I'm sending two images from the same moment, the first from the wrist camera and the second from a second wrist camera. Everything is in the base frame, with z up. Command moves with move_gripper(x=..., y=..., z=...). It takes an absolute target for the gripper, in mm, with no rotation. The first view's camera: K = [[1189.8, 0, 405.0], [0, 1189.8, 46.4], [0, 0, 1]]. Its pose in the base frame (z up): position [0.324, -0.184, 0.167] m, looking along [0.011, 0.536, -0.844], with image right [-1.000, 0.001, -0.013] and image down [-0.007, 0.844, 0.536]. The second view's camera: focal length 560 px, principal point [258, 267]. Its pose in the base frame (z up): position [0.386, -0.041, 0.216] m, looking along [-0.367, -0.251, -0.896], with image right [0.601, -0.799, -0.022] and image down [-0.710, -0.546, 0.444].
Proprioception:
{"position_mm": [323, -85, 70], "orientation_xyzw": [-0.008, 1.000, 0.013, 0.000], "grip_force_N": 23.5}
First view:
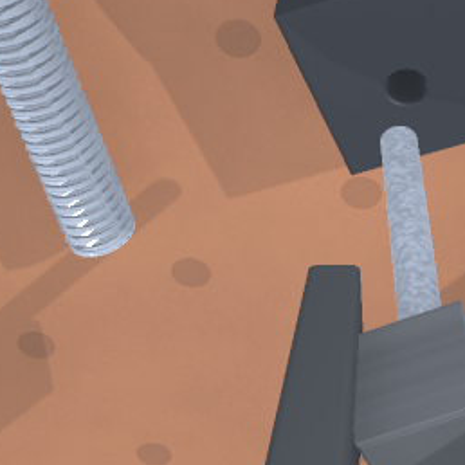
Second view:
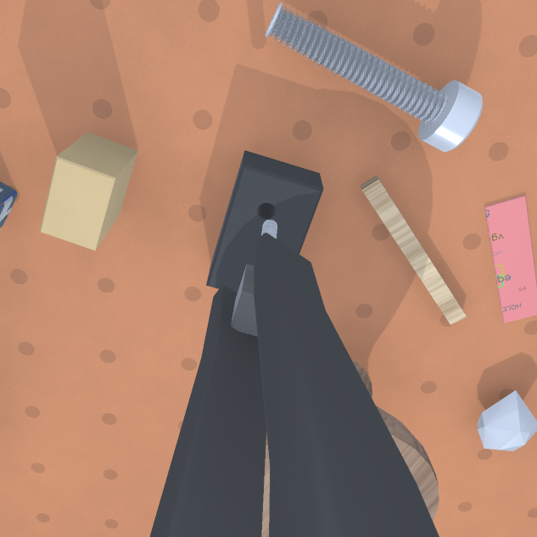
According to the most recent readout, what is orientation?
[-0.008, 1.000, 0.013, 0.000]
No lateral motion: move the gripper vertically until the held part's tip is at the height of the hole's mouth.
move_gripper(x=323, y=-85, z=55)
